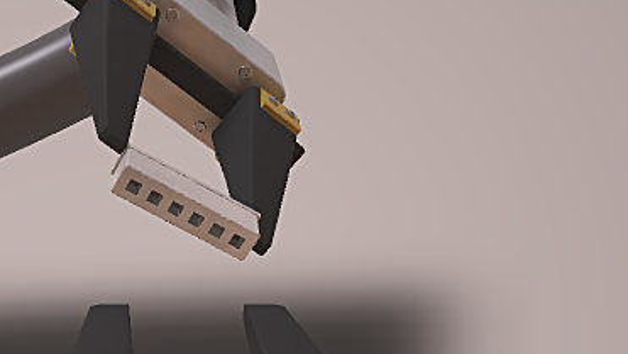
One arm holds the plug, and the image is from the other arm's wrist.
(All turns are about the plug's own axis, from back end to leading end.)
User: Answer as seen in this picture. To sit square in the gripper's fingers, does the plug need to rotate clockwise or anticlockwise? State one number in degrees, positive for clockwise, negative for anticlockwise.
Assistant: 8.0
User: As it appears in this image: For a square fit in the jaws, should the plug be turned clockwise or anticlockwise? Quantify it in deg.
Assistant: clockwise, 8.0°
